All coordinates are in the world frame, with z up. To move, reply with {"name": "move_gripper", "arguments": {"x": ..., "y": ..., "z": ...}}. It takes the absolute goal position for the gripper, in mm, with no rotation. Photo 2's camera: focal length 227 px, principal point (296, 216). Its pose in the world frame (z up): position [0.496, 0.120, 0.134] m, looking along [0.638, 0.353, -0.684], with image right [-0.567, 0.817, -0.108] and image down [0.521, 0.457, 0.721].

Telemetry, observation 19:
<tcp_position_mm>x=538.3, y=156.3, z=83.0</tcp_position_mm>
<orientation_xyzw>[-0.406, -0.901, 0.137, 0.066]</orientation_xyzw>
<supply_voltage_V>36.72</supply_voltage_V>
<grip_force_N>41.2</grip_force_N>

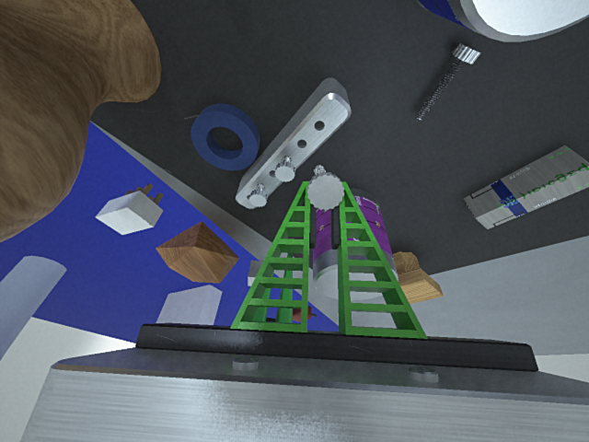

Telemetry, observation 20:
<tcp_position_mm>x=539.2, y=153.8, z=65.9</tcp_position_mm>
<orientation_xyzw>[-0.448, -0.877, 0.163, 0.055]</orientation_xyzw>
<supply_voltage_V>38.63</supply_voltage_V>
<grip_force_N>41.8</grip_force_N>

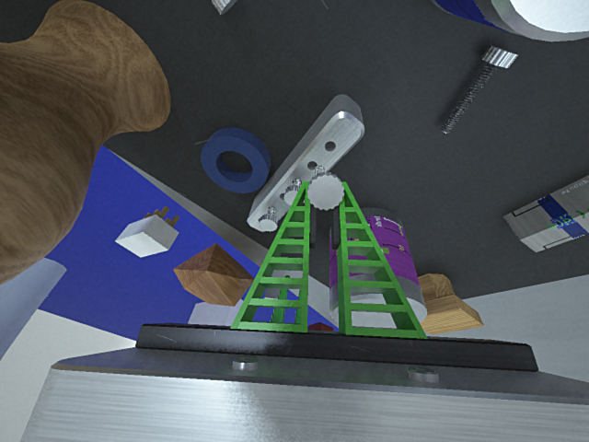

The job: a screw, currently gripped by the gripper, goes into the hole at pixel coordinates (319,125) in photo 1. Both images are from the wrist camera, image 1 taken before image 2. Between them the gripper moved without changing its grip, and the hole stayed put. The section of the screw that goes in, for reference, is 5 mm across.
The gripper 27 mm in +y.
{"name": "move_gripper", "arguments": {"x": 539.2, "y": 180.8, "z": 65.9}}
